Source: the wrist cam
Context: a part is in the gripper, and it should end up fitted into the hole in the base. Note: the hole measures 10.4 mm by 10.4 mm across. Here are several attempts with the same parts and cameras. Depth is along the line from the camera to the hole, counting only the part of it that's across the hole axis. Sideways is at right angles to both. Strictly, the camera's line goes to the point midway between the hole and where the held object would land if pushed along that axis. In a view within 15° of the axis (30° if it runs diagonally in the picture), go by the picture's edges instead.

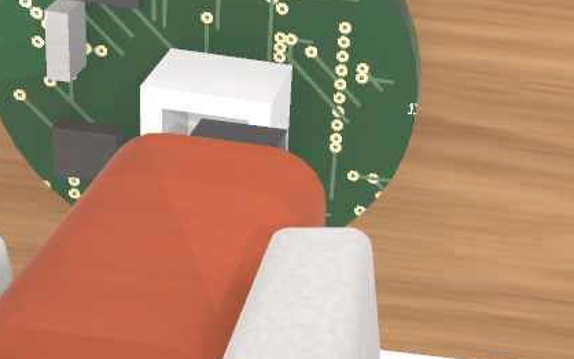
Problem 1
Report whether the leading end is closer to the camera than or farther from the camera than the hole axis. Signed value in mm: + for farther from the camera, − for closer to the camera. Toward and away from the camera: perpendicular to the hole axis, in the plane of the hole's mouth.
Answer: -3.9
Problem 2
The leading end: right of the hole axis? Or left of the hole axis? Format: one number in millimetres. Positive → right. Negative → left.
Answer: 4.6
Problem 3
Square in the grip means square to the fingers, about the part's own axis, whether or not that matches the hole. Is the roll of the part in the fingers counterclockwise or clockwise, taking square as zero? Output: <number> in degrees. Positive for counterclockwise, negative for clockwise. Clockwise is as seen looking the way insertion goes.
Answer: -8
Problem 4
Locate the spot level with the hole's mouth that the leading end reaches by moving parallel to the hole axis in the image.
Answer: (251, 145)

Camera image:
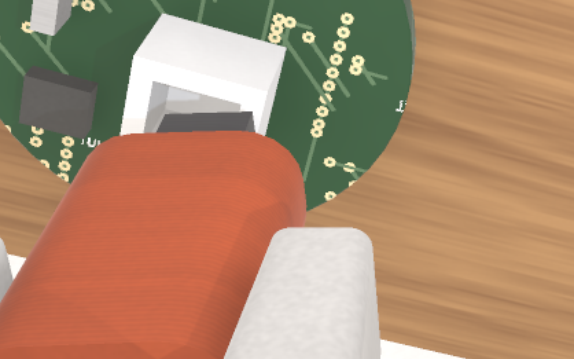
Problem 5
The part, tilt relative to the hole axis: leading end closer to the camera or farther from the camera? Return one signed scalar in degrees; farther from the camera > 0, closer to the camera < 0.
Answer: 2
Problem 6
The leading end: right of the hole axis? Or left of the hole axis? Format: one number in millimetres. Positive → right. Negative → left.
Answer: 3.7
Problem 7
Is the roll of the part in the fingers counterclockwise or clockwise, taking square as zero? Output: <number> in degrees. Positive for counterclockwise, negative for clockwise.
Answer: 0
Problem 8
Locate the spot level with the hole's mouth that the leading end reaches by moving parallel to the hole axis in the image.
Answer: (219, 139)
